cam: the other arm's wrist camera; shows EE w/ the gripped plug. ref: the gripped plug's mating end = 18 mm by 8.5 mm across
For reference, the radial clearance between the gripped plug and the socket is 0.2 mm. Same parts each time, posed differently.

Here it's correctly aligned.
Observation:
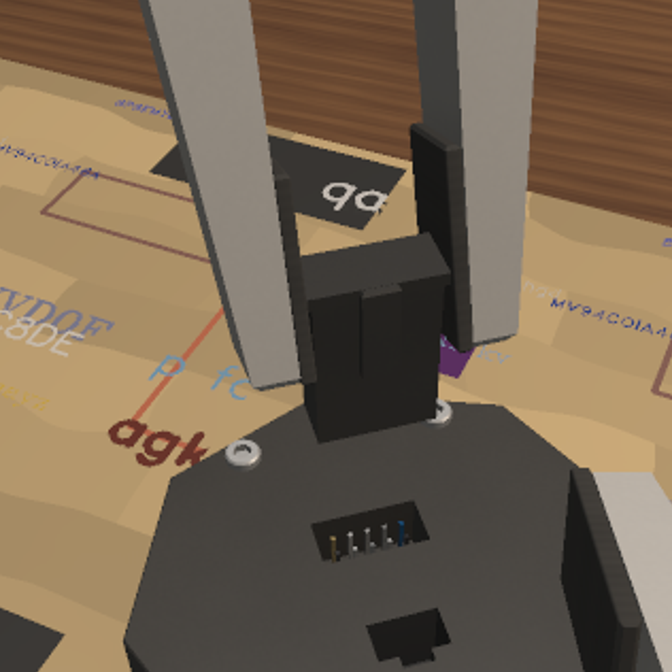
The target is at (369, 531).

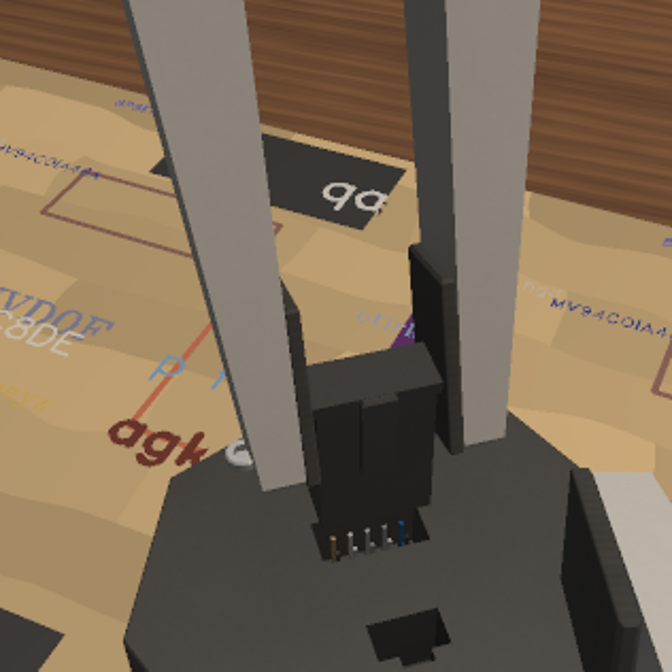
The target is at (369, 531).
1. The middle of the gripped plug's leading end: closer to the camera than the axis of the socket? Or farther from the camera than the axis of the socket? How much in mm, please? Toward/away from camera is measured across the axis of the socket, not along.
0.1 mm closer
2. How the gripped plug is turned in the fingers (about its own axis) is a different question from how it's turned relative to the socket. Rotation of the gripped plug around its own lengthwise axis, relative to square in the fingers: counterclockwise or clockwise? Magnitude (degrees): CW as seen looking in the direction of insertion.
0°
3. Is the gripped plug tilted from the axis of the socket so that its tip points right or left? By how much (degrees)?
0°
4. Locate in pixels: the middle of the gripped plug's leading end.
(369, 498)
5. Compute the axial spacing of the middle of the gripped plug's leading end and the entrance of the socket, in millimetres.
8.7

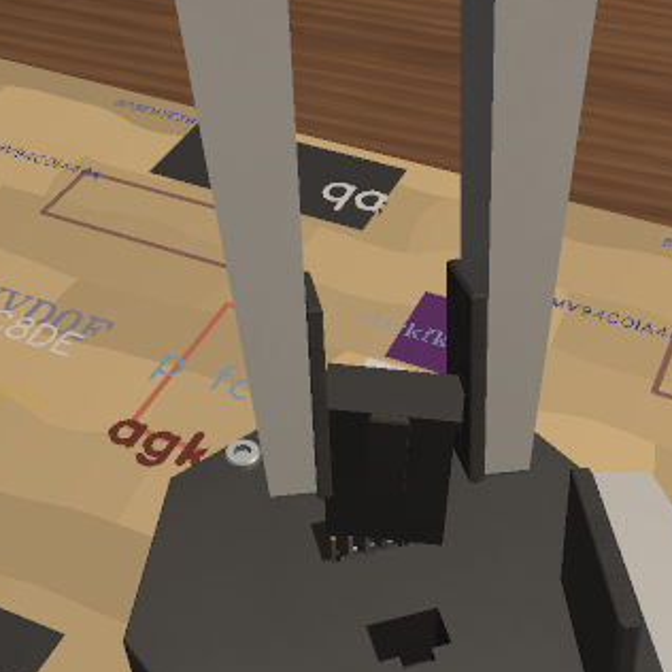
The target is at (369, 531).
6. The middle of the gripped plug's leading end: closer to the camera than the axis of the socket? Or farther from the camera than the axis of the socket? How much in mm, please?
6.9 mm closer
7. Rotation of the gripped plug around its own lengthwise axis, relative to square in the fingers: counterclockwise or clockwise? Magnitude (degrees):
16° clockwise
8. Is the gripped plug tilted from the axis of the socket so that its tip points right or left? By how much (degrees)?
1° left
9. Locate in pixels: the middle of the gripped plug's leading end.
(386, 519)
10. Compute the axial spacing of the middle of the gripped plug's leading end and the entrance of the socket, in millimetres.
12.1

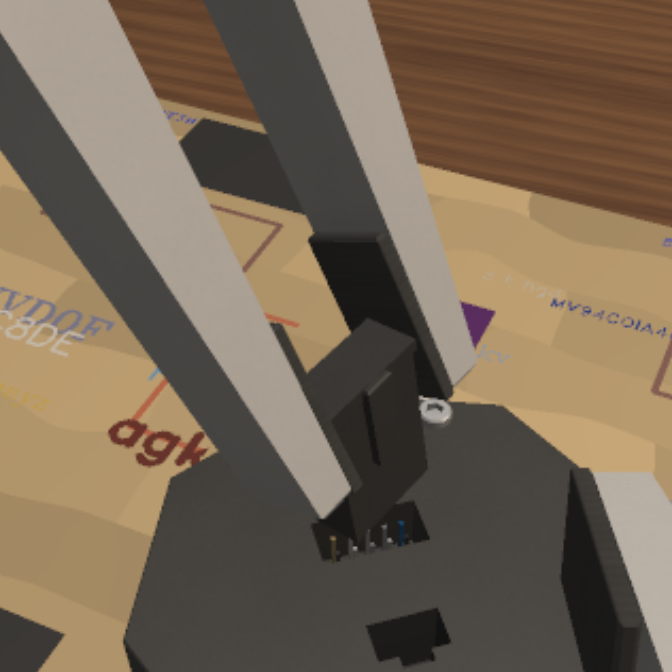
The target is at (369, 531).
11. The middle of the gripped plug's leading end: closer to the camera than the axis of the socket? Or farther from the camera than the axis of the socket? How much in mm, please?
1.6 mm closer
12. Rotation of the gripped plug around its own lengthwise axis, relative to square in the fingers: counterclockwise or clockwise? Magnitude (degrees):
0°
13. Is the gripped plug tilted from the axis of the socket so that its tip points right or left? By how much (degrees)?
7° right
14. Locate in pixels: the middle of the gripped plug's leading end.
(373, 495)
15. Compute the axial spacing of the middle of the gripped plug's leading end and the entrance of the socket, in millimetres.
11.5

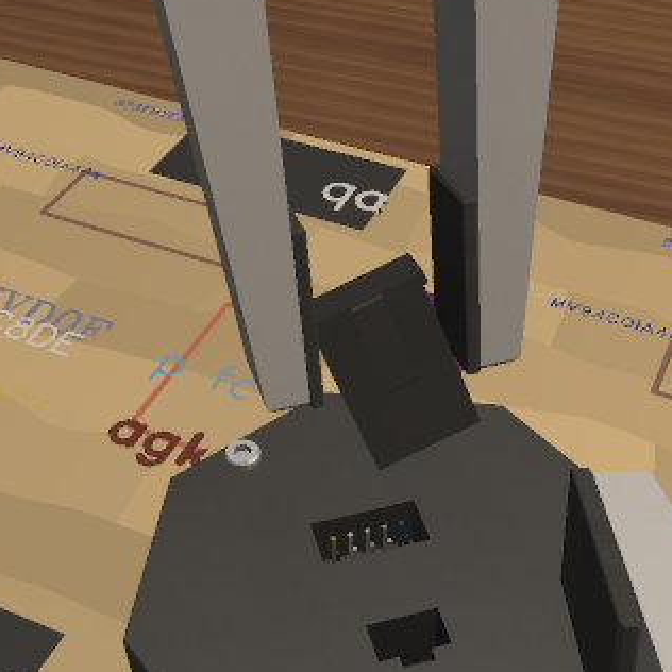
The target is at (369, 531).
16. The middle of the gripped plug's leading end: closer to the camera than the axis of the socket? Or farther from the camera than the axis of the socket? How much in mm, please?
8.0 mm farther
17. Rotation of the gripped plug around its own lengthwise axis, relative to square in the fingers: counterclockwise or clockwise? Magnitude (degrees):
3° clockwise
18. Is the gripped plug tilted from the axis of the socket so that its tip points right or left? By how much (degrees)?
23° right
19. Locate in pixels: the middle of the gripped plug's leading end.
(423, 434)
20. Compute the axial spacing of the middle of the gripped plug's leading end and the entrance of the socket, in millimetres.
15.5

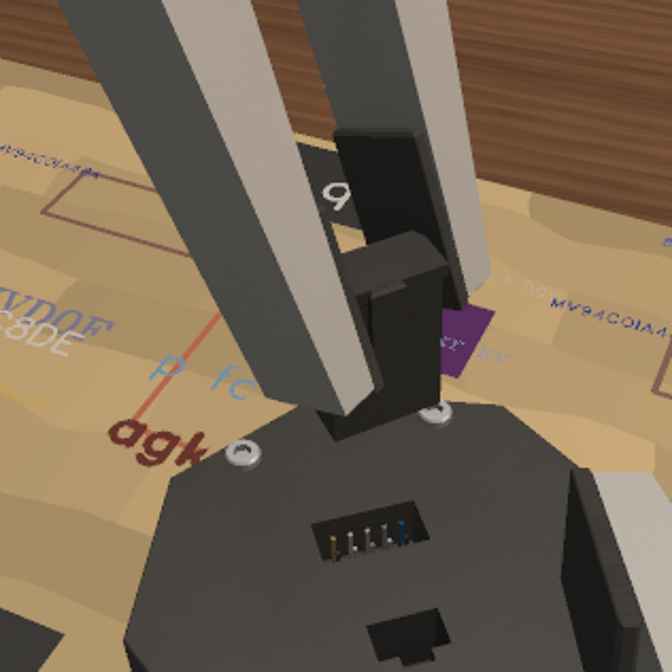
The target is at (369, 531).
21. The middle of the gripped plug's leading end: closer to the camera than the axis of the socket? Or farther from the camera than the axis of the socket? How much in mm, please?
6.2 mm farther
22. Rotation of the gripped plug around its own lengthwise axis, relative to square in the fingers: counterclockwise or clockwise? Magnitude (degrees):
28° clockwise
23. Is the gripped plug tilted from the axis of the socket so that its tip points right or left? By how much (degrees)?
2° right
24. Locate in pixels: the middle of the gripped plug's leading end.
(376, 406)
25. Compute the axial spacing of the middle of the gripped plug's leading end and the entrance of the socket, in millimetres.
23.7

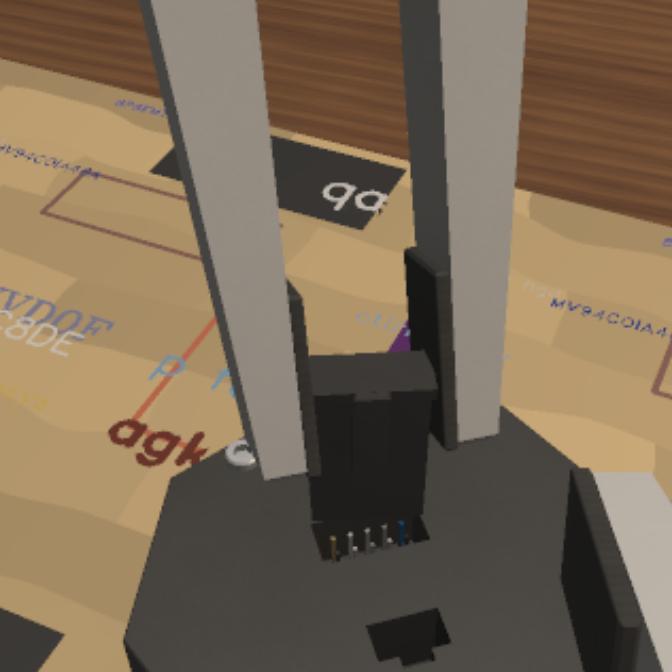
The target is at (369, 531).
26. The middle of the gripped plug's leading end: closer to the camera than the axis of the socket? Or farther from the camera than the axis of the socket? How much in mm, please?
2.2 mm farther
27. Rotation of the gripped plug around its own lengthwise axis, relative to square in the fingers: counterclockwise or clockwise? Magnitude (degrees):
11° clockwise
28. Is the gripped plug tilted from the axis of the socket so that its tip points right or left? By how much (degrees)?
1° left
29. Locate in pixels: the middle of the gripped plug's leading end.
(365, 500)
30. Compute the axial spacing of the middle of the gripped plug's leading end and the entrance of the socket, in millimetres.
5.7

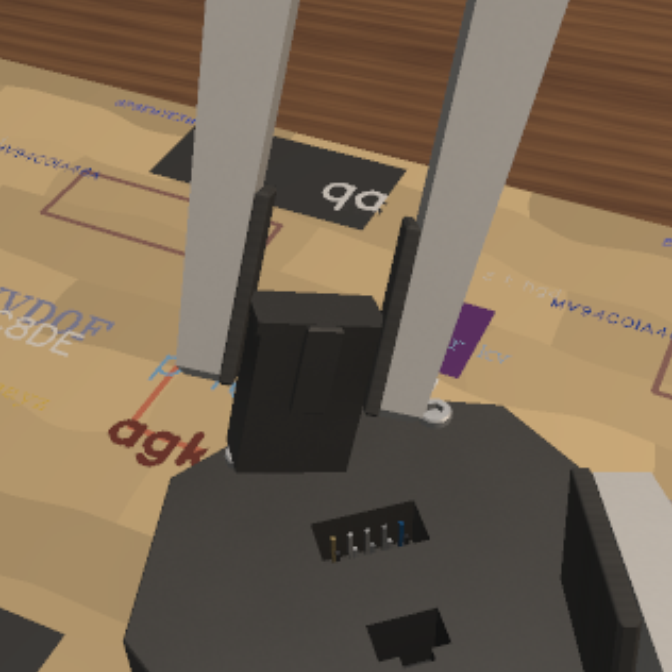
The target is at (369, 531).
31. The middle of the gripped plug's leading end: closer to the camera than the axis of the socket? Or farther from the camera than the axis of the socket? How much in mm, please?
4.5 mm farther
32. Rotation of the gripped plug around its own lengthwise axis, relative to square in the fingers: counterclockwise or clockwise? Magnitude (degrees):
19° counterclockwise
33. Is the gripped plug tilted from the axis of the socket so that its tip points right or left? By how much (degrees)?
13° left
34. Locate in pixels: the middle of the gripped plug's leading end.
(285, 457)
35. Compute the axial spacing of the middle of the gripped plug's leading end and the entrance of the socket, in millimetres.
14.6
